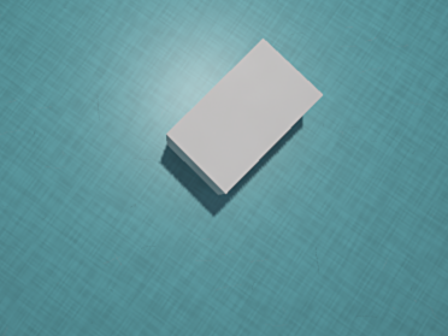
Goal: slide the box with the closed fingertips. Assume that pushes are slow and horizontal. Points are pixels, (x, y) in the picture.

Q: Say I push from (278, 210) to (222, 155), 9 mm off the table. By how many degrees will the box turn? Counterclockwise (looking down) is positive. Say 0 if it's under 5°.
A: -35
